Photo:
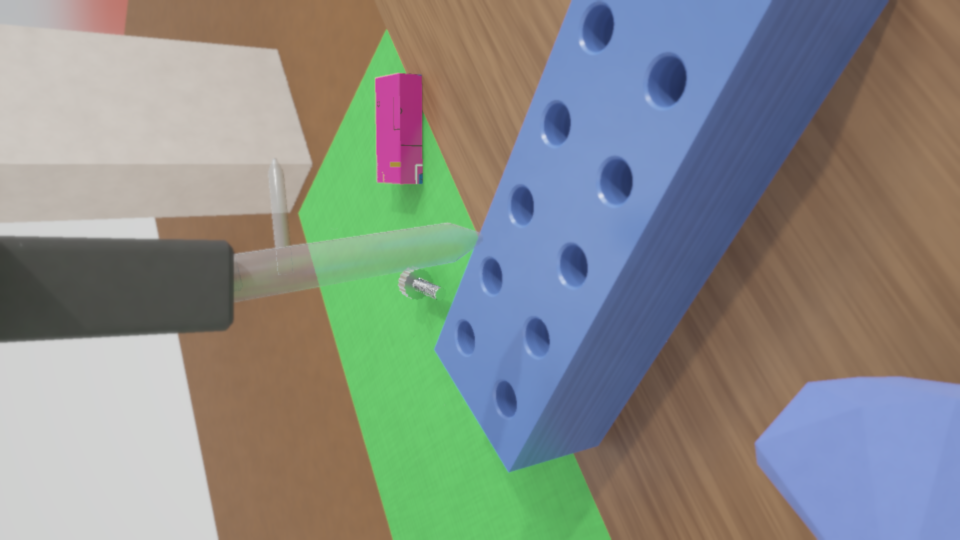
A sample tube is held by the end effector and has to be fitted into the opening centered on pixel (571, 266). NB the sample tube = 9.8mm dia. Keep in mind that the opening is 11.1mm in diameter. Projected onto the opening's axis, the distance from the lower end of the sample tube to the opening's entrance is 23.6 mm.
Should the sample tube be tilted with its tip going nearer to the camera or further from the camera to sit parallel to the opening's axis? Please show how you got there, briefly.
Tip at (480, 237)
50 mm back along its center line: (285, 269)
If it were straight, that would be at (285, 250)
The difference has a component of 3.3 px further from the camera
At about 1.57 px/mm, that's 3.3 / 1.57 = 2.1 mm
Its rear end leans asin(2.1 / 50) = 2° that way, so its tip points nearer to the camera
=> Further
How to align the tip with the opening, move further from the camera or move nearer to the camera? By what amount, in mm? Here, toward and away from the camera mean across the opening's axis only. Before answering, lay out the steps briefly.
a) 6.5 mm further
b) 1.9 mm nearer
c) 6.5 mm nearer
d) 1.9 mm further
Tip at (480, 237), opening at (571, 266)
Gap along the axis ≈ 23.6 mm
Pushed straight in, it lands at (552, 232)
Its miss has a component of 16.1 px further from the camera
Scale that way ≈ 2.46 px/mm
Offset = 16.1 / 2.46 = 6.5 mm
=> c
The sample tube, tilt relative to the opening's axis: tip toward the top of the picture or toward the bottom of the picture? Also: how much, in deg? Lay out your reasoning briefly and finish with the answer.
Tip at (480, 237)
50 mm back along its center line: (285, 269)
If it were straight, that would be at (285, 250)
The difference has a component of 18.9 px toward the bottom of the picture
At about 4.69 px/mm, that's 18.9 / 4.69 = 4.0 mm
Its rear end leans asin(4.0 / 50) = 5° that way, so its tip points toward the top of the picture
=> Up, 5°
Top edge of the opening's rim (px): (569, 245)
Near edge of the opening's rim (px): (586, 265)
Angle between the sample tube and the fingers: 10°
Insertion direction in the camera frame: [0.83, -0.08, 0.56]
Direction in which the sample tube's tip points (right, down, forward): [0.84, -0.16, 0.52]
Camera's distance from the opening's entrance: 18.9 cm
